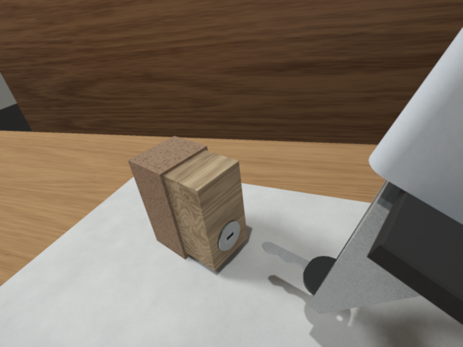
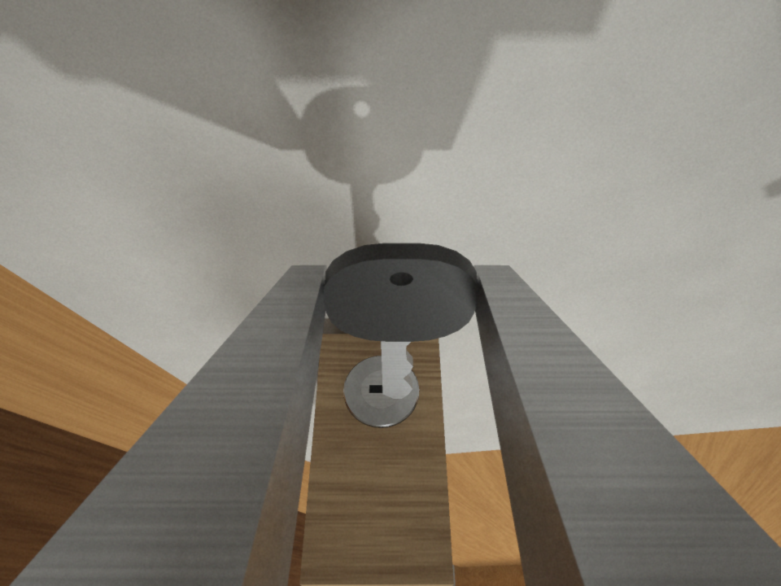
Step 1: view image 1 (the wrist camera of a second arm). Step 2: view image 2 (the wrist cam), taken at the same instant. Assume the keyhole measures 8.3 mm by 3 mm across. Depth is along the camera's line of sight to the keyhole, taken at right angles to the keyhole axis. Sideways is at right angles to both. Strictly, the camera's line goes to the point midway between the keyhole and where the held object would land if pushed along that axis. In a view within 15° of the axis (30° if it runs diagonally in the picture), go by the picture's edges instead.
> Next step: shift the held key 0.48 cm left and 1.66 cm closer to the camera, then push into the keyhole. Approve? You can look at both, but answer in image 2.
Not yet. That move goes the wrong way. Move the held key 0.48 cm left and 1.66 cm farther from the camera. Then slide it straight in.
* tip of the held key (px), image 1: [262, 244]
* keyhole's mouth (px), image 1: [230, 236]
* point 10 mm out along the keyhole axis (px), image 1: [240, 241]
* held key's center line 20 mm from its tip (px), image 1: [289, 257]
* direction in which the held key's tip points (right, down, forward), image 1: [-0.77, -0.27, 0.58]
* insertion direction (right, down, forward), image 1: [-0.77, -0.27, 0.58]
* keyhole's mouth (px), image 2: [381, 389]
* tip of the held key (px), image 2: [397, 394]
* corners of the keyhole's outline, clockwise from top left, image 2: [369, 384], [393, 384], [393, 393], [369, 393]
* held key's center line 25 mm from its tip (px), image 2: [398, 350]
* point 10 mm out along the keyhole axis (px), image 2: [380, 376]
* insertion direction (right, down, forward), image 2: [0.00, 0.56, 0.83]
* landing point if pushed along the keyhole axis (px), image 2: [396, 437]
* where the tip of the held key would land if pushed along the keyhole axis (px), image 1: [223, 224]
